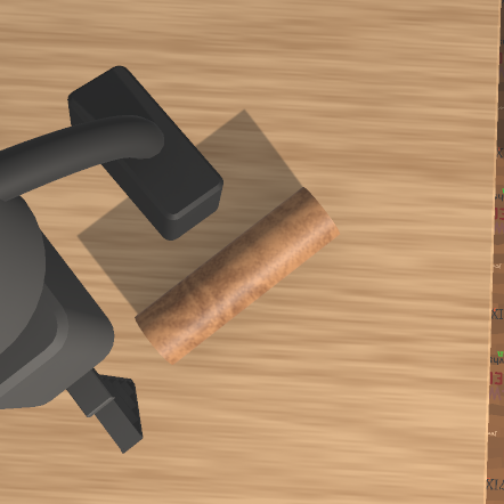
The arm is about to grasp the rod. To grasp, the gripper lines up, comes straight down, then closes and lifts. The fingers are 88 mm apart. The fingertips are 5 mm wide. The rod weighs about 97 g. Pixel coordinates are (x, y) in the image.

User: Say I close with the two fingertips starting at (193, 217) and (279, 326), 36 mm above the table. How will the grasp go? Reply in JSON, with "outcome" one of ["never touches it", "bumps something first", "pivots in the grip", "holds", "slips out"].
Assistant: {"outcome": "slips out"}
